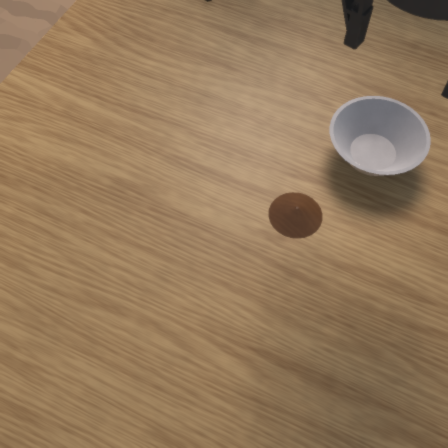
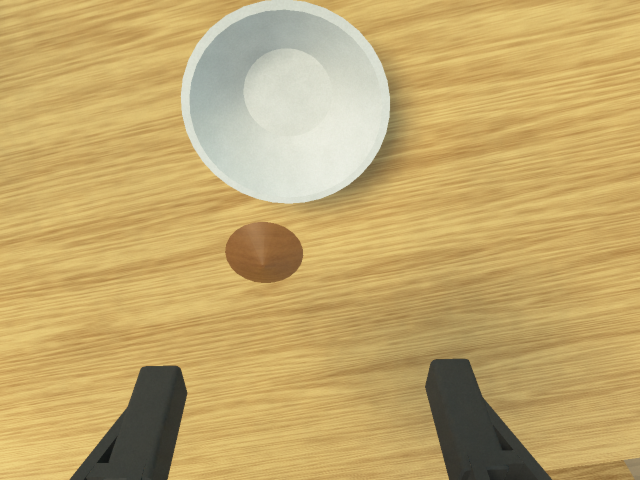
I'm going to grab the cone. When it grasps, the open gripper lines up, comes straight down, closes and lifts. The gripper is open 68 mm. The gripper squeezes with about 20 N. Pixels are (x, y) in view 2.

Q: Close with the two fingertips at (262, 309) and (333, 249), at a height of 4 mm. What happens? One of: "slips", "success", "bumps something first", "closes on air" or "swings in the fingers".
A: closes on air
